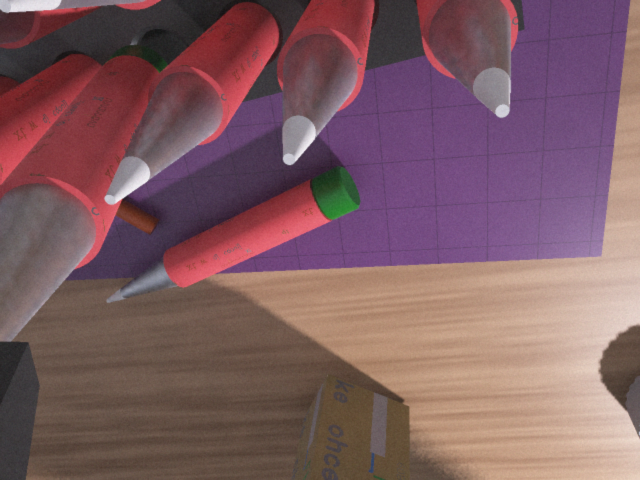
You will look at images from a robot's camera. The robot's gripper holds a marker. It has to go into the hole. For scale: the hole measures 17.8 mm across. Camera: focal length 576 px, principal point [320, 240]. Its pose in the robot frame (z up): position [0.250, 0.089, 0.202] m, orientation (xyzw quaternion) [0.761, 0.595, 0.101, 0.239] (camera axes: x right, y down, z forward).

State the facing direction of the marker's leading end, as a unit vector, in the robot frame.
[-0.10, -0.19, -0.98]

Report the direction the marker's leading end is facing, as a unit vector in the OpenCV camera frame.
[-0.09, -0.53, 0.85]

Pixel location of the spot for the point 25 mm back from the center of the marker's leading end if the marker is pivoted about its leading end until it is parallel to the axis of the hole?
[101, 108]

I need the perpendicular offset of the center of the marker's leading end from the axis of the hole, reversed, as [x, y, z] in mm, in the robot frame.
[1.3, -1.9, -0.1]

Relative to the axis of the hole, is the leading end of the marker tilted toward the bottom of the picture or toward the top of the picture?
down

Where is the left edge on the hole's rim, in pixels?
[134, 58]

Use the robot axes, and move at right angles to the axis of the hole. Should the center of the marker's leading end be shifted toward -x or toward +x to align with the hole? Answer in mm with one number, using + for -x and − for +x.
-1.3

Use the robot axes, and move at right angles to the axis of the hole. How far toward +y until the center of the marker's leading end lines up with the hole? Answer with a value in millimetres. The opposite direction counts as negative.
-1.9

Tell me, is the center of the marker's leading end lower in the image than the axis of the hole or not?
no

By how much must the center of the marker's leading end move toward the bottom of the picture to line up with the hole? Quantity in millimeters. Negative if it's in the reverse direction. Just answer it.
1.8

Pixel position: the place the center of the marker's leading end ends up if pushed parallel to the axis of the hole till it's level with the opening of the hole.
[165, 54]

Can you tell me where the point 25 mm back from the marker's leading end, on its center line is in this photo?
[121, 105]

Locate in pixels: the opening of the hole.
[161, 59]

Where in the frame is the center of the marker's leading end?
[139, 76]
